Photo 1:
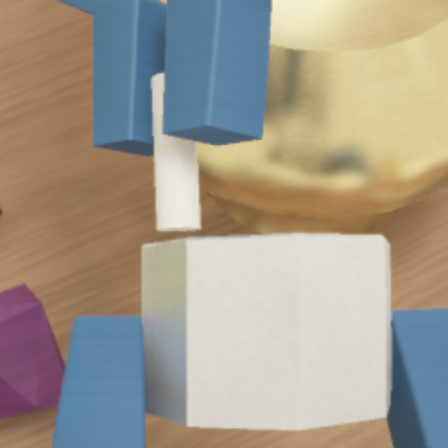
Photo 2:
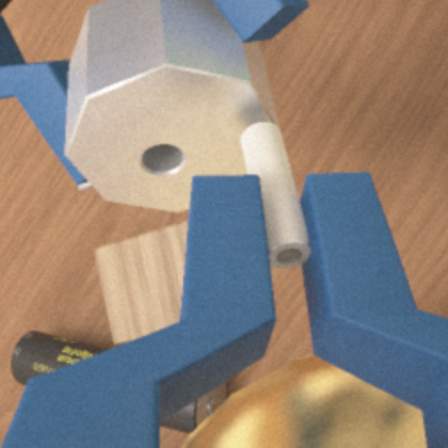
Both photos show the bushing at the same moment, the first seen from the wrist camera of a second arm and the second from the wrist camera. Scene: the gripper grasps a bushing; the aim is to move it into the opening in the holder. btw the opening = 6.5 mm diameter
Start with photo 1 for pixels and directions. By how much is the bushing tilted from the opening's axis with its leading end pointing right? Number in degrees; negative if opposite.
2

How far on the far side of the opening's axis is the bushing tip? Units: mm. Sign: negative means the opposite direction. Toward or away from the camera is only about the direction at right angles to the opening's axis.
4

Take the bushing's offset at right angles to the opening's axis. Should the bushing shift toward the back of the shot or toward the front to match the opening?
Toward the front
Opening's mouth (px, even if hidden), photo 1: (292, 243)
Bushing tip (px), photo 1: (178, 229)
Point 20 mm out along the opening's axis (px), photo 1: (286, 97)
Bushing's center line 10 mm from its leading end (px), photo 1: (175, 158)
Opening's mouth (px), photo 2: (162, 160)
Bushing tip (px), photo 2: (260, 136)
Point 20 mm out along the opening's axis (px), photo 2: (170, 266)
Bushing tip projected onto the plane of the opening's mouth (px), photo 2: (258, 124)
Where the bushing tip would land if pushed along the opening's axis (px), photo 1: (178, 248)

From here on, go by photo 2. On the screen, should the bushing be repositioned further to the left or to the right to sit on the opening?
It should be repositioned further to the left.

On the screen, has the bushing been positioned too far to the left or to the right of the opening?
It has been positioned too far to the right.

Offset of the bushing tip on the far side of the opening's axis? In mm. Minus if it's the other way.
-5

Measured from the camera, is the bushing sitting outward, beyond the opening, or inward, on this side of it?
Inward
